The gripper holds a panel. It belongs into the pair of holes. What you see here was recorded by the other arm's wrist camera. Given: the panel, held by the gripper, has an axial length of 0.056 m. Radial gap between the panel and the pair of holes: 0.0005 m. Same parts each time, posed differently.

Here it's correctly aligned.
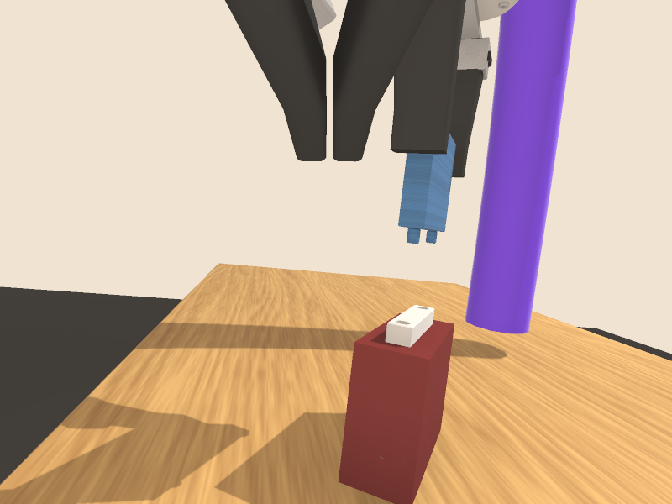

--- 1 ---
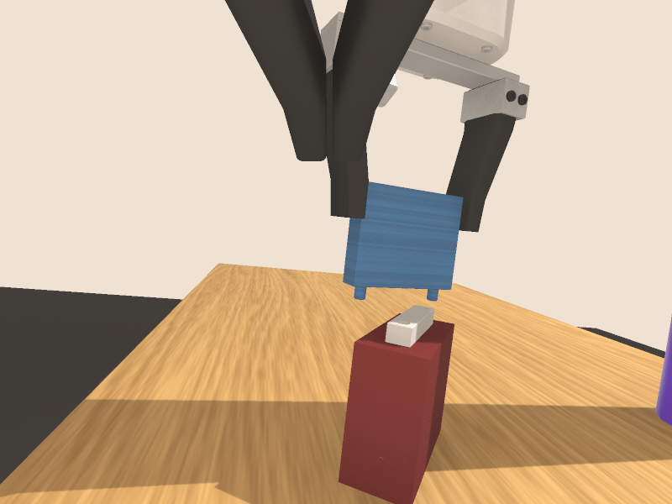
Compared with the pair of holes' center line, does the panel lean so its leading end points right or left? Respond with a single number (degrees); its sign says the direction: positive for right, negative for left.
0
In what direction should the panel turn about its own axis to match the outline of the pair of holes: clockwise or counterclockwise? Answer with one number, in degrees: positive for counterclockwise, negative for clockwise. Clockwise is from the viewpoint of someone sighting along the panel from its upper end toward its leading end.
+41
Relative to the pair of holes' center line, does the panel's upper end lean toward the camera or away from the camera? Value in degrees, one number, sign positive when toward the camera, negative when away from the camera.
0
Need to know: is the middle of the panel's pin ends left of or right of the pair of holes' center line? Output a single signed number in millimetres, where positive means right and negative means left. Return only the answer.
-9.0

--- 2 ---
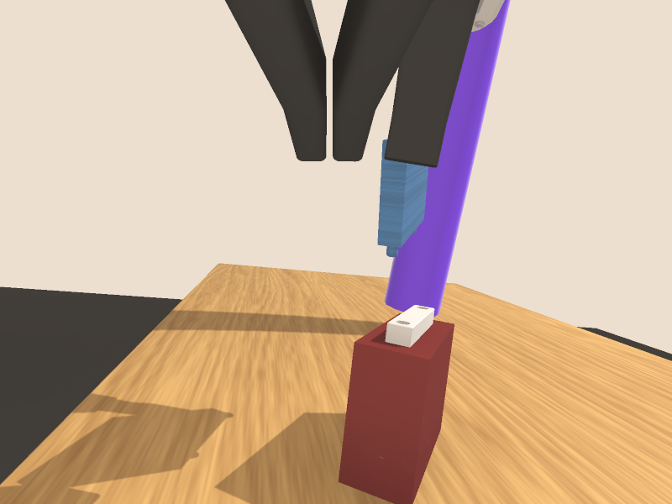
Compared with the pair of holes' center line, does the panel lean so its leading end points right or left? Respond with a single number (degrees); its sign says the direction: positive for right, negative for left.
+2
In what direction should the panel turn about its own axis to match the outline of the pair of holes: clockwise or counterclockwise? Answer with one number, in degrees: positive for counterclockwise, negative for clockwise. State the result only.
-2
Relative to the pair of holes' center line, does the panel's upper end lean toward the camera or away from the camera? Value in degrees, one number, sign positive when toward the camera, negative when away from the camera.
+16
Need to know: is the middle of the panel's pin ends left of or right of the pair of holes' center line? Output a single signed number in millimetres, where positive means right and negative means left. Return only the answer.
-10.3

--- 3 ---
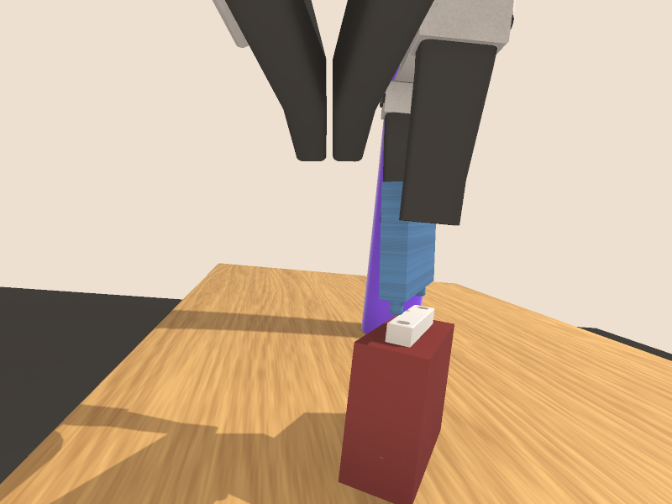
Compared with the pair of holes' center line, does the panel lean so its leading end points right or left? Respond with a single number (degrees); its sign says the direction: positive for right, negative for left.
+5
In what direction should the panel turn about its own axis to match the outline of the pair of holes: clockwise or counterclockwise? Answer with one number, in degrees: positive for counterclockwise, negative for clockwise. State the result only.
+1
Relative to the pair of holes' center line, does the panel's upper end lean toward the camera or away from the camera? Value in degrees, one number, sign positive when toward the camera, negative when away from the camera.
+2
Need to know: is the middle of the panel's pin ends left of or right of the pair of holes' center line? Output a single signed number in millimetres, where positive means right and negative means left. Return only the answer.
-2.7

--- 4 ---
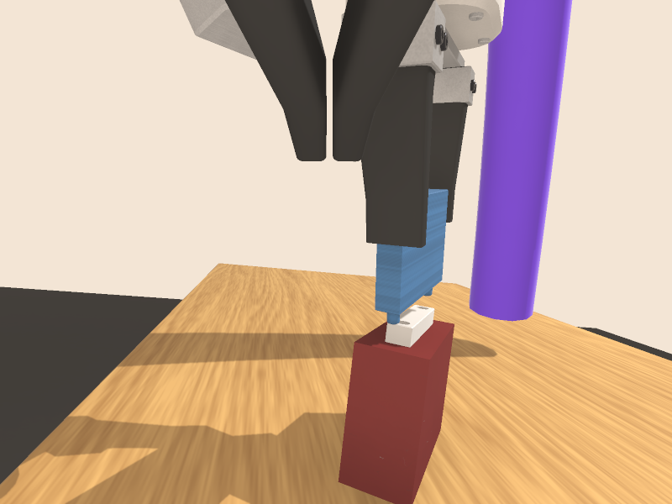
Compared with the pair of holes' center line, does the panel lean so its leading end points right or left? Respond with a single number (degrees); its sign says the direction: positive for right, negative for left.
+4
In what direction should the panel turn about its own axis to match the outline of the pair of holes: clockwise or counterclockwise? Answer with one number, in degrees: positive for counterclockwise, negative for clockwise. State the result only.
+7
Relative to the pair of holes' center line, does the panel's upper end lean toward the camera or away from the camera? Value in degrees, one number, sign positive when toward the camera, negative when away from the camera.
+10
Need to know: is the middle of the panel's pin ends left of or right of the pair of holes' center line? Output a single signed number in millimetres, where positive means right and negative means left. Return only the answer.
-1.5

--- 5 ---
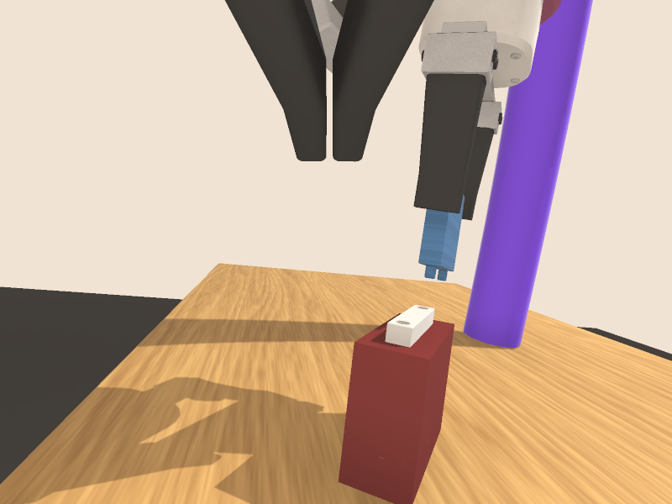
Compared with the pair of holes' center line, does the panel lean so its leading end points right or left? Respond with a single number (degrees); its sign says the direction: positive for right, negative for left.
-1
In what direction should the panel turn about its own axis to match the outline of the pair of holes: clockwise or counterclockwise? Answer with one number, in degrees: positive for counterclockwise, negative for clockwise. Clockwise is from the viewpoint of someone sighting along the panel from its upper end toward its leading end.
0
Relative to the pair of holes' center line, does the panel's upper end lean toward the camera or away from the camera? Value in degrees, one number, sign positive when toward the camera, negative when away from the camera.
-7
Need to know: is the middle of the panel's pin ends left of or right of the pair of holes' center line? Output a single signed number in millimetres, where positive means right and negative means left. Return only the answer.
+9.4

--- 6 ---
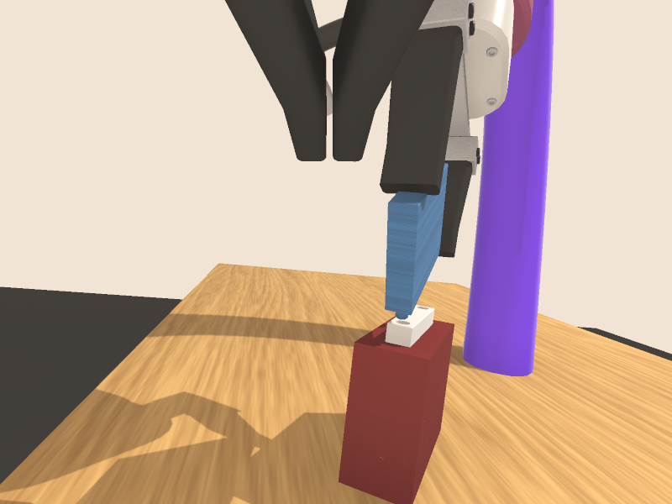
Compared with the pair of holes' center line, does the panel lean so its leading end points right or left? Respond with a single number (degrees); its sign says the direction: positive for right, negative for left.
+3
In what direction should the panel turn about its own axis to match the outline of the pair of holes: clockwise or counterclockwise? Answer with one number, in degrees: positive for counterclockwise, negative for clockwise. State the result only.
-1
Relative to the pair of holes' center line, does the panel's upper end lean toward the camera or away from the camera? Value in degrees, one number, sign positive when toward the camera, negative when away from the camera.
+25
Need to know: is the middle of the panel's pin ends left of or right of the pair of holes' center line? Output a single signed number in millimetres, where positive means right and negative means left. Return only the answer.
-1.1

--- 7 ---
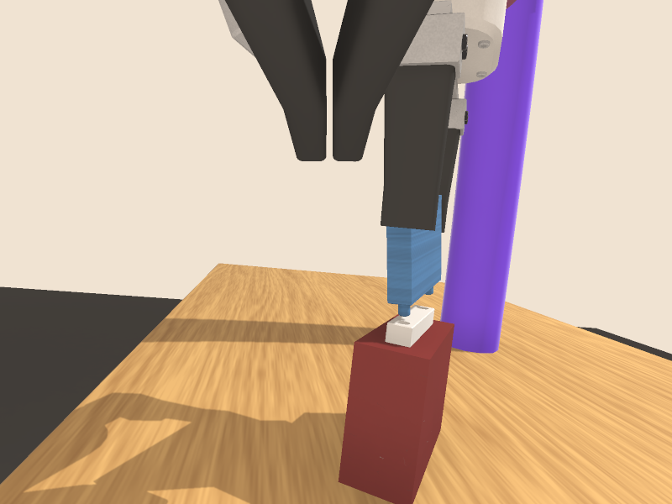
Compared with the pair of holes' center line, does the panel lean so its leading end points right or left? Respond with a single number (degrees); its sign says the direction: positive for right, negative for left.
+7
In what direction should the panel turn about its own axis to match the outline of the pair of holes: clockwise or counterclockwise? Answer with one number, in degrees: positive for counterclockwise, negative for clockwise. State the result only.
+3
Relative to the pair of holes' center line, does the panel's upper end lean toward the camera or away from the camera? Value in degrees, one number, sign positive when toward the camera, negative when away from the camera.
+5
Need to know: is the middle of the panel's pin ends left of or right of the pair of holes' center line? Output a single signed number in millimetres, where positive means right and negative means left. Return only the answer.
+1.1
